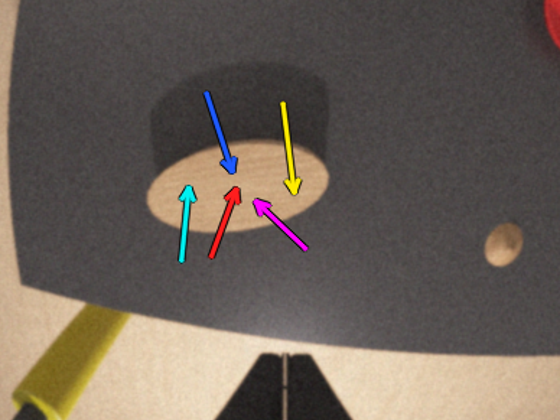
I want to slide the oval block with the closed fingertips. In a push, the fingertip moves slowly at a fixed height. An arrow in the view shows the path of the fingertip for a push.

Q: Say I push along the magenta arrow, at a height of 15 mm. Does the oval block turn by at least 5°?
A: No.
